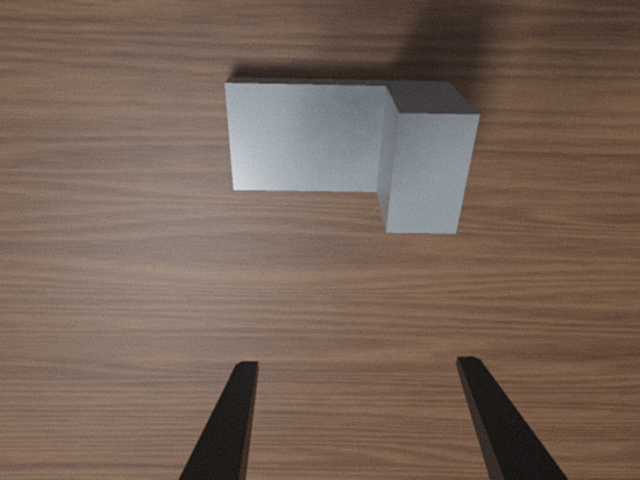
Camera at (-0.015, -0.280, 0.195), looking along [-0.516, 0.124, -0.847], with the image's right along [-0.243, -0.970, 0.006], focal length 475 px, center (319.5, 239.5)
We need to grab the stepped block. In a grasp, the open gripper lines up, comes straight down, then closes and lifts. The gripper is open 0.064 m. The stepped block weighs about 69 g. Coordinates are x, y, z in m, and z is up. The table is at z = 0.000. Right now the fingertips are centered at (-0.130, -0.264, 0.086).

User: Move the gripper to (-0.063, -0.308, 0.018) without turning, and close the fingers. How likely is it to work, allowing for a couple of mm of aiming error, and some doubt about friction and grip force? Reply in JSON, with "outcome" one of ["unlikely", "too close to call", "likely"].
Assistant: {"outcome": "unlikely"}

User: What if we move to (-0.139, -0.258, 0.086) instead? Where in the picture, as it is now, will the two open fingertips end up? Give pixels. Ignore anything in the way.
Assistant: (248, 387) and (439, 383)

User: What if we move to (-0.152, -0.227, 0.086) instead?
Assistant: (180, 425) and (358, 422)

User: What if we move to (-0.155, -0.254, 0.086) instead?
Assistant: (253, 418) and (434, 414)

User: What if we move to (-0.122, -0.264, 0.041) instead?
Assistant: (264, 266) and (426, 263)

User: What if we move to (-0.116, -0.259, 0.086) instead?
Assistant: (229, 337) and (435, 333)

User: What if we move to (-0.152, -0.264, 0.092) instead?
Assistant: (276, 423) and (467, 419)
